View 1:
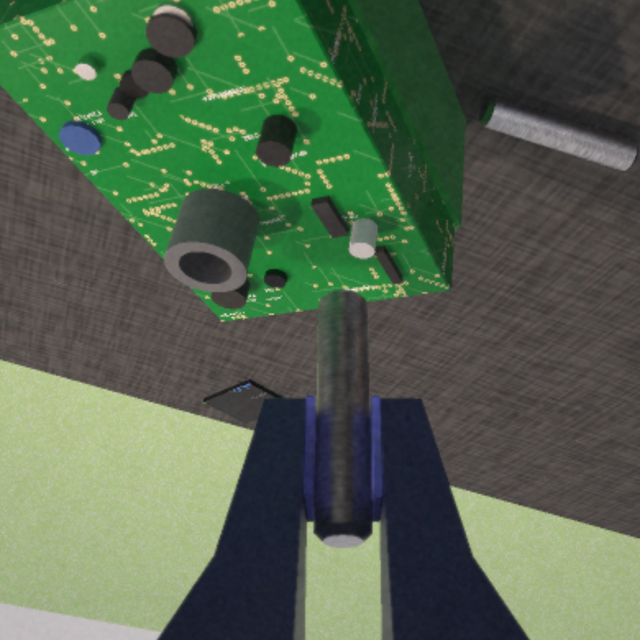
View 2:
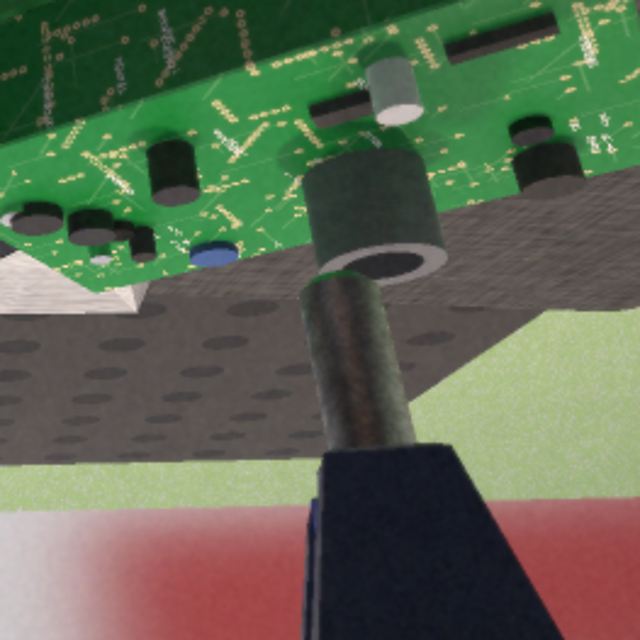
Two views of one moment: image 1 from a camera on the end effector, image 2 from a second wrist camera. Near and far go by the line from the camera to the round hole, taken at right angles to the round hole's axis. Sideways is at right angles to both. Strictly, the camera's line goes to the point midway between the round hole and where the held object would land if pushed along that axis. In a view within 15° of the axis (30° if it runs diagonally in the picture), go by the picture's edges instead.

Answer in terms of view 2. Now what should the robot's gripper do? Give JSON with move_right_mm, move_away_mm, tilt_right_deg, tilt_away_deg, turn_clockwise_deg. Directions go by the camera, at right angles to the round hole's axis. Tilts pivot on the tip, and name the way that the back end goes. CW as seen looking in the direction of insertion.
{"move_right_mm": 5.3, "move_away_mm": 28.6, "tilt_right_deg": -1, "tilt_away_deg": 7, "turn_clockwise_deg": 0}
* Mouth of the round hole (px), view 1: (205, 268)
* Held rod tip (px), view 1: (342, 298)
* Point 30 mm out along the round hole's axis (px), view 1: (164, 414)
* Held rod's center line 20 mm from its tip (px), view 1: (343, 409)
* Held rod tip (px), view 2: (336, 282)
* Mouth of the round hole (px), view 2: (382, 266)
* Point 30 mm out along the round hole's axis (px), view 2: (436, 511)
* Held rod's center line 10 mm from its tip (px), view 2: (356, 373)
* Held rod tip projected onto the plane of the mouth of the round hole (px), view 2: (317, 188)
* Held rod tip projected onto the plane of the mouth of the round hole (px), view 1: (350, 247)
